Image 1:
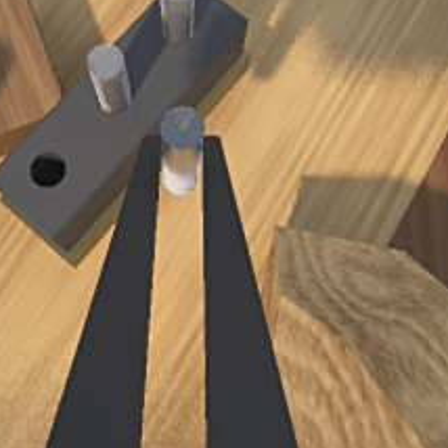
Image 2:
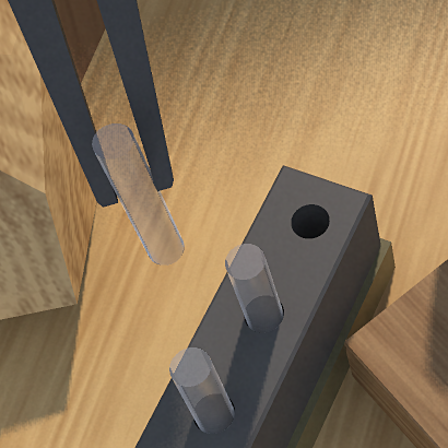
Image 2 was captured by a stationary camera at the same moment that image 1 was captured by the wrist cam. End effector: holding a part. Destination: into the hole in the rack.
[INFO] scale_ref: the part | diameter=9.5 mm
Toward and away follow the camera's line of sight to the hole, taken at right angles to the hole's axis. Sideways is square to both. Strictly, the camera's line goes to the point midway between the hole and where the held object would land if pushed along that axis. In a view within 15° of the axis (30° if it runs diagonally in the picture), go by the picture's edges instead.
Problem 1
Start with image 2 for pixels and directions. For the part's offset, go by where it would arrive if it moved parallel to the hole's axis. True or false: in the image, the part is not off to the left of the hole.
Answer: False
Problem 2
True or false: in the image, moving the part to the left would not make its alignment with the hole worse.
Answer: False
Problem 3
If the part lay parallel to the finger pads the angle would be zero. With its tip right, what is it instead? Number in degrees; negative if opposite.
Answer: +2
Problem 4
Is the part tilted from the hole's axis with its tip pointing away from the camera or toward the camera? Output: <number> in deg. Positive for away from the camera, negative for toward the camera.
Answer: 0
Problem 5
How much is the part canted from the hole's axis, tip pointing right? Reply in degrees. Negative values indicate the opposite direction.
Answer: +1
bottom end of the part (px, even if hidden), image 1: (180,178)
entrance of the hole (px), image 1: (48,169)
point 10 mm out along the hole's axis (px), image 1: (42,162)
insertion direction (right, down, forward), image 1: [-0.01, 0.35, 0.94]
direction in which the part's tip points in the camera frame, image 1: [-0.03, 0.34, 0.94]
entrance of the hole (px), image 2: (310,221)
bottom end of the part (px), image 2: (166,250)
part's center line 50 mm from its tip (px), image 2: (119,154)
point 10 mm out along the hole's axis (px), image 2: (305,203)
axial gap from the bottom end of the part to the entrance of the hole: 3 mm
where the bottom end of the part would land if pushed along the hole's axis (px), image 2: (168,254)
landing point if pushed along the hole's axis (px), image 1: (180,180)
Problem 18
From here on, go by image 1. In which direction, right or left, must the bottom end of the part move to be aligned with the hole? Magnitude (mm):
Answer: left, 37 mm
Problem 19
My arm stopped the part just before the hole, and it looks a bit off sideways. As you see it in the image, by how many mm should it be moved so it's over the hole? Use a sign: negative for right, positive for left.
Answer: +37 mm
